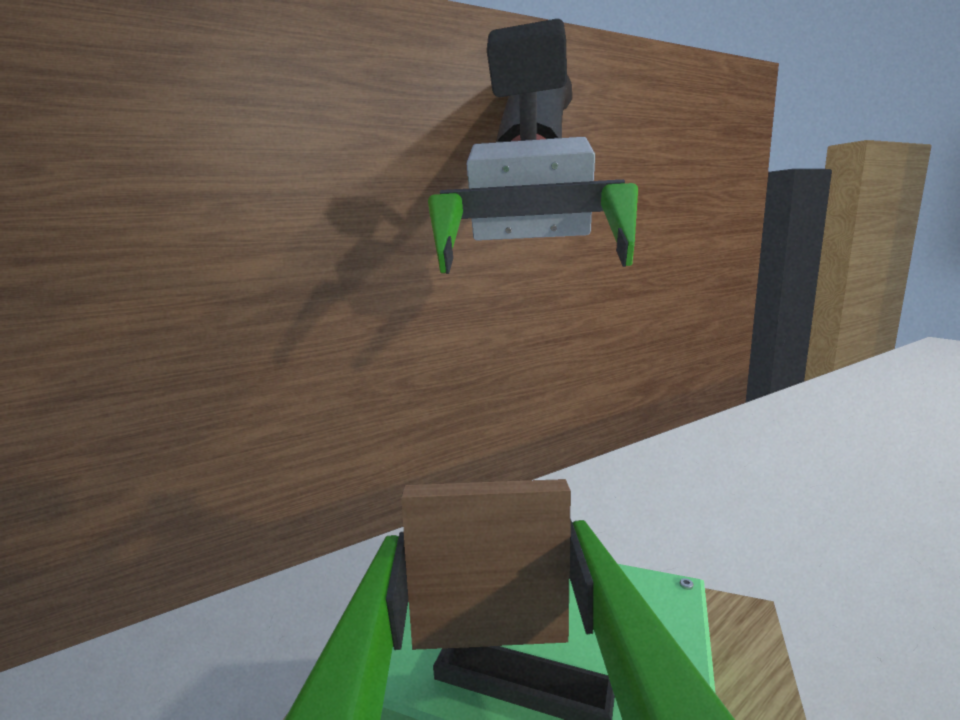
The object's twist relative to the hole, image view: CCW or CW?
CCW
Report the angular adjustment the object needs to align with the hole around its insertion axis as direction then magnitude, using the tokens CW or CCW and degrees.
CW 22
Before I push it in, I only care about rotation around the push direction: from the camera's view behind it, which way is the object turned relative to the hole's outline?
Counterclockwise
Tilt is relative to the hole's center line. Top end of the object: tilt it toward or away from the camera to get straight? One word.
toward
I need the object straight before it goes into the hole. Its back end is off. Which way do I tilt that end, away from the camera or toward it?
Toward the camera.
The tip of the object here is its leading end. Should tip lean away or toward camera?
away
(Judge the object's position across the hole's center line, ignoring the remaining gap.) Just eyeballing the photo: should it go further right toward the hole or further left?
It should go further right.
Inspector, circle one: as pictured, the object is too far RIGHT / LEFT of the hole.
Left
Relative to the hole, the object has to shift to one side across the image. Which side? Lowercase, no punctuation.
right
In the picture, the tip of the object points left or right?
left
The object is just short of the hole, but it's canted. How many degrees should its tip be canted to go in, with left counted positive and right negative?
-2°
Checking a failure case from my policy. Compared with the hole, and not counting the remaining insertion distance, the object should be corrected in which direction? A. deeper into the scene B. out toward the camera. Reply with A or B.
B
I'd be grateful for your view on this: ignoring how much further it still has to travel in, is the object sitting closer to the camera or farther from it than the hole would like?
farther
